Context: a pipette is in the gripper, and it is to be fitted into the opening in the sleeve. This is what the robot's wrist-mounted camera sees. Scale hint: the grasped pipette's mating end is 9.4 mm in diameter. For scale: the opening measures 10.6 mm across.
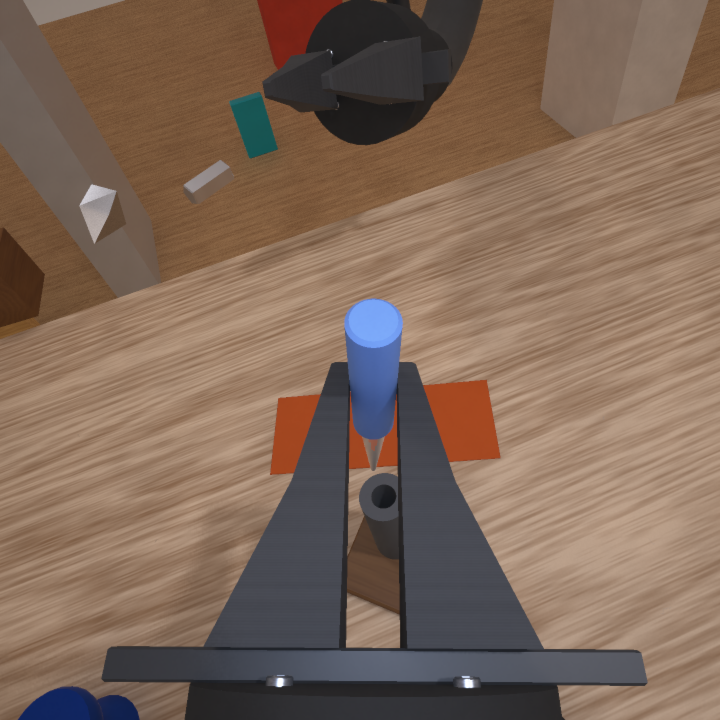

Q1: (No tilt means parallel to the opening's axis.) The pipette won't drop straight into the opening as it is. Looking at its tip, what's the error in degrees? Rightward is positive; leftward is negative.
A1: -5°

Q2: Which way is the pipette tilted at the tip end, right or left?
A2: Left

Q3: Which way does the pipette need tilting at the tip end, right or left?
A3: Right

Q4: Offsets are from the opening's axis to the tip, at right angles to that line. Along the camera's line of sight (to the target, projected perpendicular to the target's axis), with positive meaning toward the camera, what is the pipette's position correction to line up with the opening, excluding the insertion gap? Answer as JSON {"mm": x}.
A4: {"mm": 3.7}

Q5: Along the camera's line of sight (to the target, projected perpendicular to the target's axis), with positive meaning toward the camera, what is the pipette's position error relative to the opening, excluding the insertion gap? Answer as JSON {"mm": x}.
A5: {"mm": -3.7}

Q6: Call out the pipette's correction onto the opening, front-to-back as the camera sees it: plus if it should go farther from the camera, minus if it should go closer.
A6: -3.7 mm

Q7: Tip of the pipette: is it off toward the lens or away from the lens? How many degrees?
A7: Away from the lens, 10°

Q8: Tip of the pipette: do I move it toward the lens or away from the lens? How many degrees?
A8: Toward the lens, 10°

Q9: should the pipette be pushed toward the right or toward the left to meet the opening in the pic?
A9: toward the right

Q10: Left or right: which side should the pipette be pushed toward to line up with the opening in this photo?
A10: right
